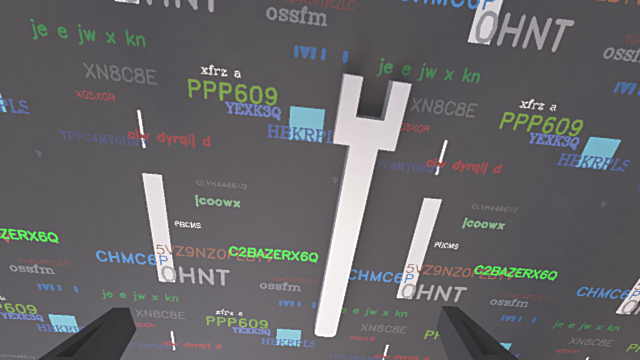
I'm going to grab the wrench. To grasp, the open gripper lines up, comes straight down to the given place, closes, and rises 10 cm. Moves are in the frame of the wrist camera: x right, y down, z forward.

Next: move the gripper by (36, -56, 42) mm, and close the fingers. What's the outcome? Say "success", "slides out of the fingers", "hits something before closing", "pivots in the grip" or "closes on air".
closes on air

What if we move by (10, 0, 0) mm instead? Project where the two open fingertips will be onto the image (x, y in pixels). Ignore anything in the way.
(164, 318) and (469, 316)

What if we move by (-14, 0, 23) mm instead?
(133, 292) and (382, 291)
